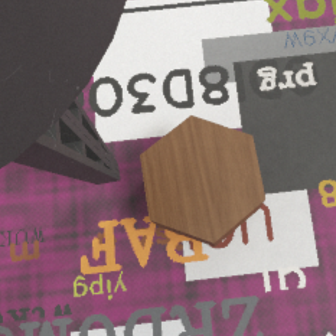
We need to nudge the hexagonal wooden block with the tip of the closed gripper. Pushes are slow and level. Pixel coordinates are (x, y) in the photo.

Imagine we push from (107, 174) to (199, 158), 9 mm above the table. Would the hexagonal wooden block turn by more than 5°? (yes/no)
yes
